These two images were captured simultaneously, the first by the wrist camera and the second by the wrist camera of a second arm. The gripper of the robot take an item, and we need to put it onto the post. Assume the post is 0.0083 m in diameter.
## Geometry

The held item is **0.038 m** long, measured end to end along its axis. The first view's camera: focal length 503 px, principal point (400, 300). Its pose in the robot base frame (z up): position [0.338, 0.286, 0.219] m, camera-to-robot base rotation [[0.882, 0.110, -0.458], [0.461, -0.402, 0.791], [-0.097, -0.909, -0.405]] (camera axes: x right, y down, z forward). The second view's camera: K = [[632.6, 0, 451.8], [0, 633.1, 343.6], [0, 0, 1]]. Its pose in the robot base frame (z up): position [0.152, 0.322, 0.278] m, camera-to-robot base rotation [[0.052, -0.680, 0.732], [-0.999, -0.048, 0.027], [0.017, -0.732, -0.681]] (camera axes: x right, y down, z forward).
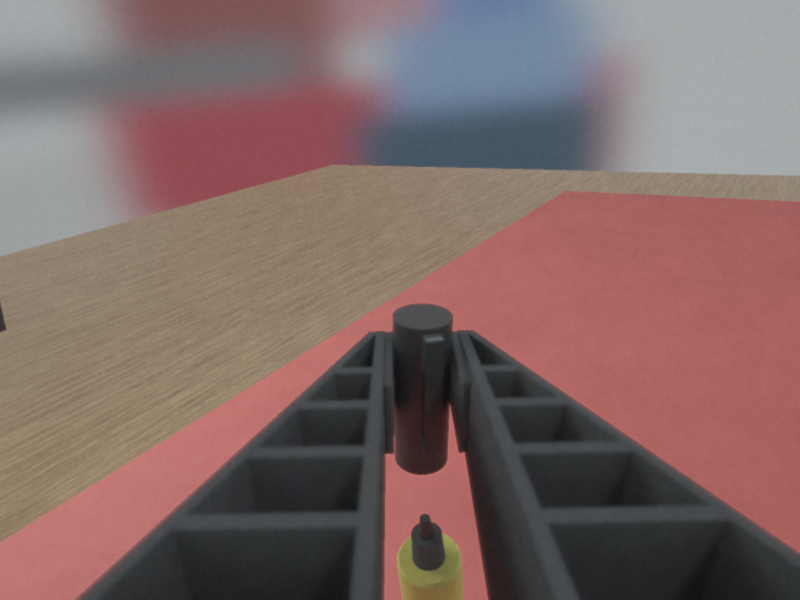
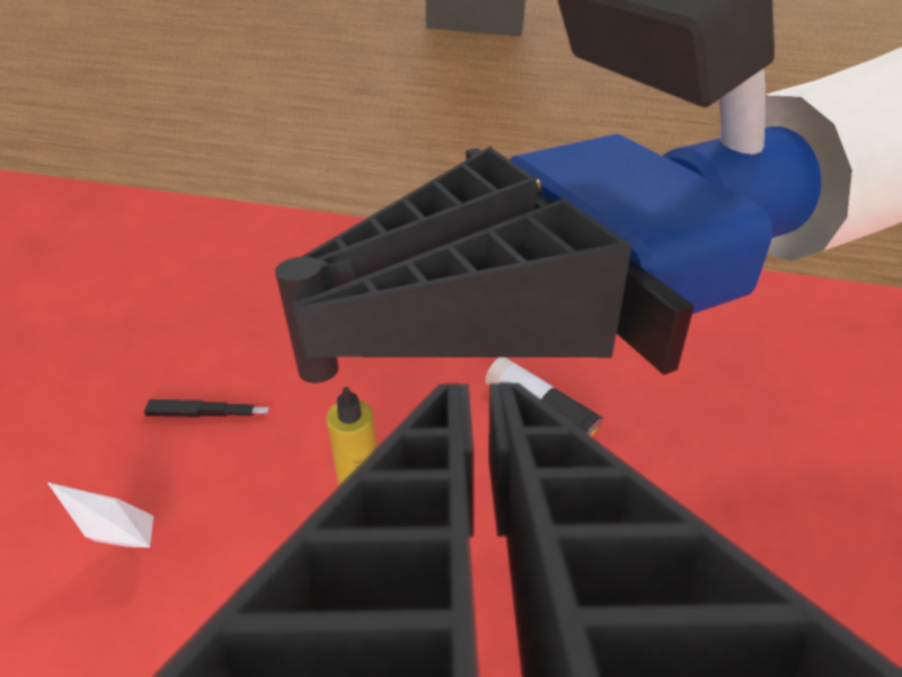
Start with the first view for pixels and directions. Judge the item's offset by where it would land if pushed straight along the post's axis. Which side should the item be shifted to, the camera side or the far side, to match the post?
The camera side, 7.6 mm.
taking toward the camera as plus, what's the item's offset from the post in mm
-7.6 mm
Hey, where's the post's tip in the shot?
(424, 517)
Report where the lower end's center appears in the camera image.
(421, 456)
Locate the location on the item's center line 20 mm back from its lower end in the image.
(421, 386)
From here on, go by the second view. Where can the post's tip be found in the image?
(346, 389)
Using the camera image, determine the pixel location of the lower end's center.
(318, 370)
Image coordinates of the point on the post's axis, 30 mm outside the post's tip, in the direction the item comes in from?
(336, 321)
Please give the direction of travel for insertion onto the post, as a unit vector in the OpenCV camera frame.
[-0.02, 0.73, 0.68]
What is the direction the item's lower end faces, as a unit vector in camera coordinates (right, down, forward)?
[0.02, 0.78, 0.62]
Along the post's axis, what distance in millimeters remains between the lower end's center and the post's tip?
11.7 mm
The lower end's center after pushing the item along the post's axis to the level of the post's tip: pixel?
(323, 395)
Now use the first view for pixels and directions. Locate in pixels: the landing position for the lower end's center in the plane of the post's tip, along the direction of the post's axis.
(424, 493)
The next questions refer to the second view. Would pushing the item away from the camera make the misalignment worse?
No
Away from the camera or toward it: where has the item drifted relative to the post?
Toward it
